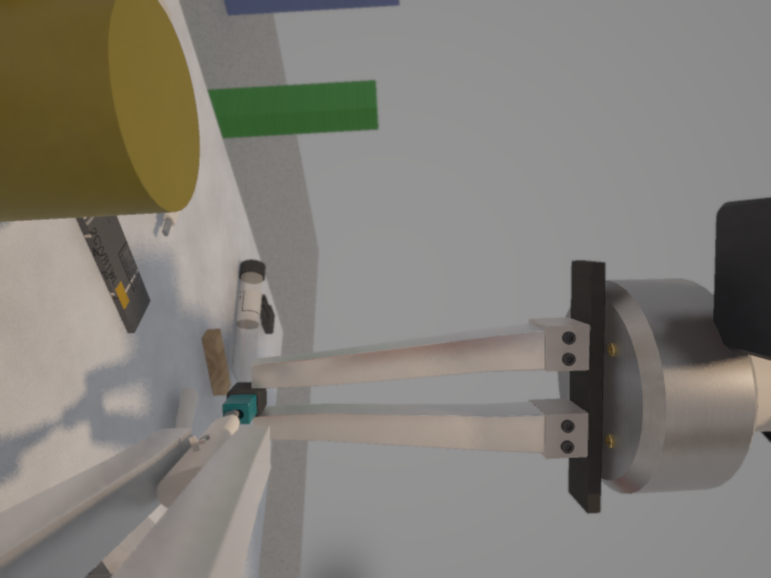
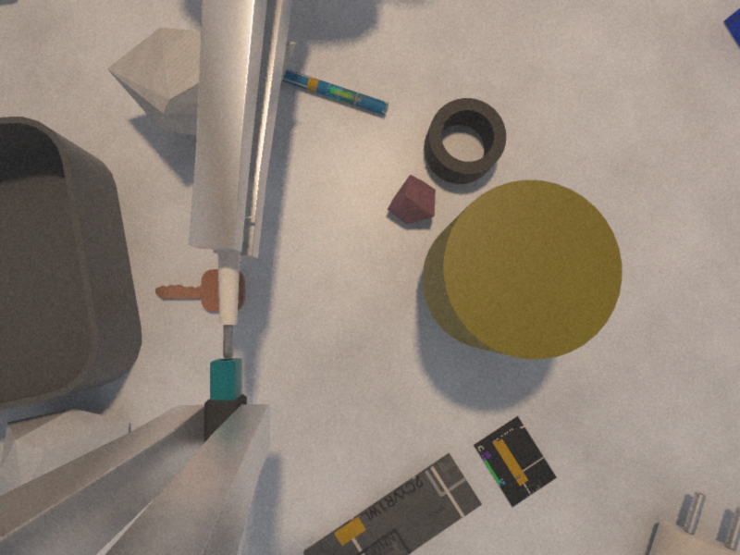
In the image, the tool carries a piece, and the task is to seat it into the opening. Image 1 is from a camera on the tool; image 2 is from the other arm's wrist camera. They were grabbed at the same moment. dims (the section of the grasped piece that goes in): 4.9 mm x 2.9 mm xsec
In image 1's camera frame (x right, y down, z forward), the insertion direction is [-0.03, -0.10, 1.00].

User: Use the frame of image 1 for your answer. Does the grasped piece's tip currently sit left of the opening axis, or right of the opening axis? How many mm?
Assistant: Left, 1.2 mm
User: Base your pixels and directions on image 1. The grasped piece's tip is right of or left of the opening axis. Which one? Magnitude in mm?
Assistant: Left, 1.2 mm
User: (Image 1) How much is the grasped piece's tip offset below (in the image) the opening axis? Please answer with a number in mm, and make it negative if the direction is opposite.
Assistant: -0.2
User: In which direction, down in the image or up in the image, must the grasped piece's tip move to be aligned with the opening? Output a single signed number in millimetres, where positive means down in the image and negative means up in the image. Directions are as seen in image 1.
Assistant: 0.2
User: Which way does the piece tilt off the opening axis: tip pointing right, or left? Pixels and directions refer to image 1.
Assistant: Left
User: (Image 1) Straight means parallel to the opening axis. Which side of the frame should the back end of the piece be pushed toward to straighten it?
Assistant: Left
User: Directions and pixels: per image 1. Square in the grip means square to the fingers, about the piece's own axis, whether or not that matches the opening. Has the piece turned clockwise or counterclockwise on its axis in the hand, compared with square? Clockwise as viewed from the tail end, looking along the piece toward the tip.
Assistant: Counterclockwise
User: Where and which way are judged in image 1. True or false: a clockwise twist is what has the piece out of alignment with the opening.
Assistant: False
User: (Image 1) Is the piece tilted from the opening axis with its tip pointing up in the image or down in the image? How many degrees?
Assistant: Down, 1°
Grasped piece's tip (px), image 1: (231,414)
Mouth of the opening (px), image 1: (235,414)
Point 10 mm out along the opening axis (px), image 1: (228,424)
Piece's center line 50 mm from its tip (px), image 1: (194,474)
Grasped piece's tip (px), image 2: (228,356)
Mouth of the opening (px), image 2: (226,359)
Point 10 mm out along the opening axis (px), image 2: (226,326)
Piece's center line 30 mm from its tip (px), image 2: (228,258)
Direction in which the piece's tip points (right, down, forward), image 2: [-0.01, 1.00, 0.02]
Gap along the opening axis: 0.7 mm
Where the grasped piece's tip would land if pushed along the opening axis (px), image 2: (228,359)
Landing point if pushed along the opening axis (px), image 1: (232,414)
